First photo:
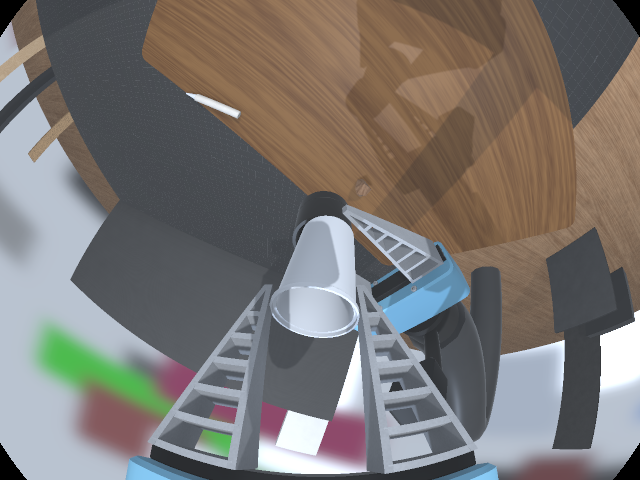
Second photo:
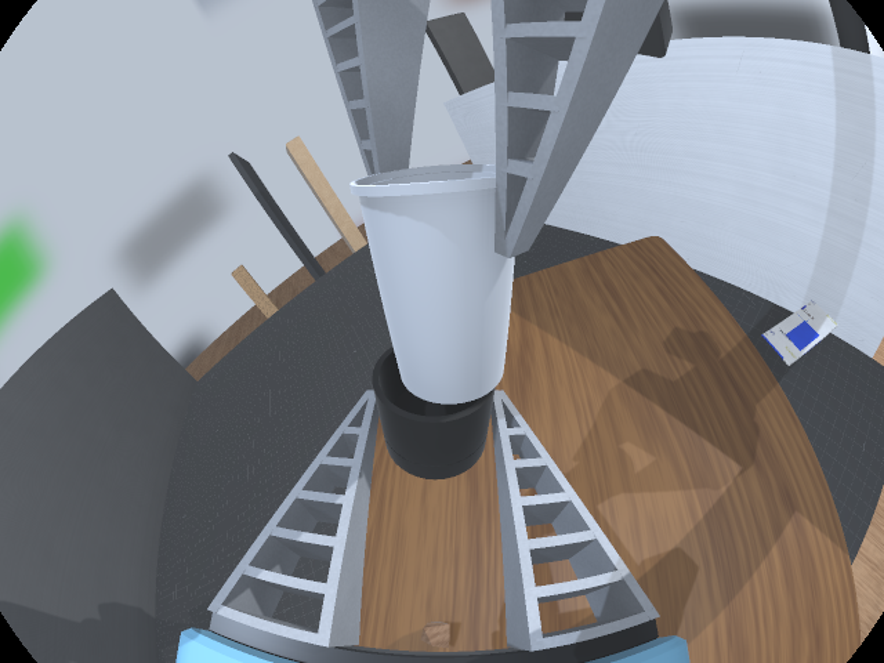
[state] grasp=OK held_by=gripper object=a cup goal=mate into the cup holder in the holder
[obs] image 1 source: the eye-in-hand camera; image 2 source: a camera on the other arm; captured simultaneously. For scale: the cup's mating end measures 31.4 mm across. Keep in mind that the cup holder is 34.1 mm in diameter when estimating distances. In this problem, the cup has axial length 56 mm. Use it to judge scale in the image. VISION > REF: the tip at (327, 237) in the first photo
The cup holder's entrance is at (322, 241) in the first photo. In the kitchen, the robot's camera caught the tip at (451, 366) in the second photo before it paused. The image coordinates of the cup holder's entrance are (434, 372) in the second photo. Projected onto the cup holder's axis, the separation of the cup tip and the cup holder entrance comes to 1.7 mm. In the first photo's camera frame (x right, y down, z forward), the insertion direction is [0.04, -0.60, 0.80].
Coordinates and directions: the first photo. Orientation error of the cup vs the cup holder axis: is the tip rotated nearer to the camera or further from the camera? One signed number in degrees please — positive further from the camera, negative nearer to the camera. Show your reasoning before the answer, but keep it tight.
If it were straight, the cup would be seen about 37° from end-on
It's seen about 38° from end-on
Its tail end leans 38 - 37 = 1° further from the camera, so its tip points nearer to the camera
=> -1
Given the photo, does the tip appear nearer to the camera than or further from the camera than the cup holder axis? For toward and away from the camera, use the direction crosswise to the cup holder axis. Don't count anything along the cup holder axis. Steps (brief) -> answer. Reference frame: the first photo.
The first photo: tip at (327, 237), cup holder at (322, 241)
The second photo: tip at (451, 366), cup holder at (434, 372)
Let g be the gap along the axis, d the offset away from the first photo's camera, and s the offset to the right in the first photo
s ≈ 3.0 mm
In the first photo it looks -2.6 mm out along the axis: 0.61 g + 0.79 d - 0.01 s = -2.6
In the second photo it looks 1.7 mm out along the axis: 0.72 g - 0.45 d - 0.53 s = 1.7
Solving: g = 1.7 mm, d = -4.6 mm
=> Nearer
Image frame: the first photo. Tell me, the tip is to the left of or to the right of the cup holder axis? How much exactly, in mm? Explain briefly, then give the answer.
Tip at (327, 237), cup holder at (322, 241)
Gap along the axis ≈ 1.7 mm
Pushed straight in, it lands at (327, 236)
Its miss has a component of 4.9 px to the right
Scale that way ≈ 1.62 px/mm
Offset = 4.9 / 1.62 = 3.0 mm
=> 3.0 mm right
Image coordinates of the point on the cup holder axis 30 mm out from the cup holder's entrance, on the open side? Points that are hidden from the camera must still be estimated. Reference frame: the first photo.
(321, 276)
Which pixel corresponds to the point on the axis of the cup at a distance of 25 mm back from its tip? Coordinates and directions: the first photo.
(322, 266)
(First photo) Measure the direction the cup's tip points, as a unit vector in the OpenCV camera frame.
[0.13, -0.61, 0.78]
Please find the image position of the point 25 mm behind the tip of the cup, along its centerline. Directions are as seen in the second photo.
(446, 292)
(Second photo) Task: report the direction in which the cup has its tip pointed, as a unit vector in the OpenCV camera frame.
[0.07, 0.83, 0.55]
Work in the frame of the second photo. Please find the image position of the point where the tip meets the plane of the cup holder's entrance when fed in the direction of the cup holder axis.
(451, 370)
